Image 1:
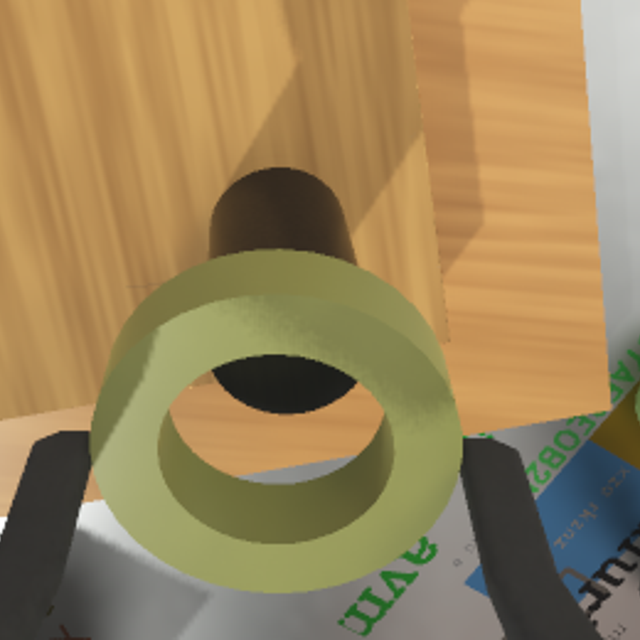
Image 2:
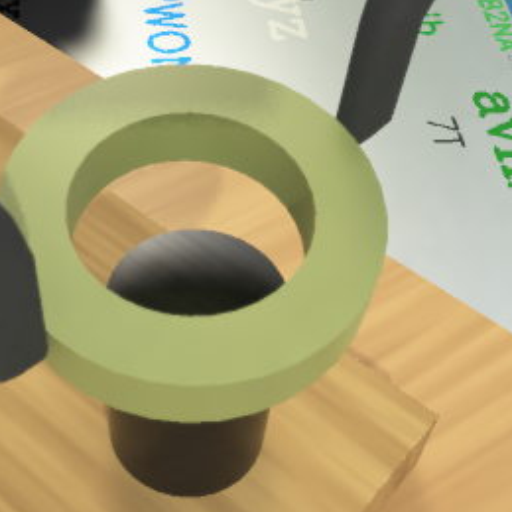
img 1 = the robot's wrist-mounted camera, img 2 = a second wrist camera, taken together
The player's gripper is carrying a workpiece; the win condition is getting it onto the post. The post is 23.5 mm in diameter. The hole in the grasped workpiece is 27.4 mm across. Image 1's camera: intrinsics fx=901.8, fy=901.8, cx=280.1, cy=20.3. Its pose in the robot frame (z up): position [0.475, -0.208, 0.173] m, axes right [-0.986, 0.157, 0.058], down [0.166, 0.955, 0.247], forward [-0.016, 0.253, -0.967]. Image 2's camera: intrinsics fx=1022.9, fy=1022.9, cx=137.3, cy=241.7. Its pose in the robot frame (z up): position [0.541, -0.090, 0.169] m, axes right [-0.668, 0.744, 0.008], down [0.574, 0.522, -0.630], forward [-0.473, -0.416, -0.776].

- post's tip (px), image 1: [290, 341]
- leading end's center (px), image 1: [276, 397]
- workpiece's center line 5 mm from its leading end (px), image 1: [276, 427]
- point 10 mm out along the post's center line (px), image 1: [296, 387]
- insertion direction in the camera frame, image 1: [-0.06, -0.25, 0.97]
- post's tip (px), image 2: [197, 300]
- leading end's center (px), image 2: [187, 252]
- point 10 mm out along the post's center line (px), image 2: [202, 250]
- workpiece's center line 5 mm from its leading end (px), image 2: [188, 228]
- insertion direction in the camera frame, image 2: [-0.01, 0.63, 0.78]
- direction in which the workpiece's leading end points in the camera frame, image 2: [0.00, 0.55, 0.83]
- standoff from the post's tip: 11.7 mm
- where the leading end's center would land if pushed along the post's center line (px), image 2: [182, 310]
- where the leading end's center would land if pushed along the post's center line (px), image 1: [272, 342]
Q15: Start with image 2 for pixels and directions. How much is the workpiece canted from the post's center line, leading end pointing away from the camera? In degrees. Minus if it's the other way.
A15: +5
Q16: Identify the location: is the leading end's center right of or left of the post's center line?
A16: left
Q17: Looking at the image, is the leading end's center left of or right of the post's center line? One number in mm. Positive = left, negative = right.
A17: +1.7
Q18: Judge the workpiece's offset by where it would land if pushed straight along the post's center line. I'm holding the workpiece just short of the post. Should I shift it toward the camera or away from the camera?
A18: I should shift it away from the camera.
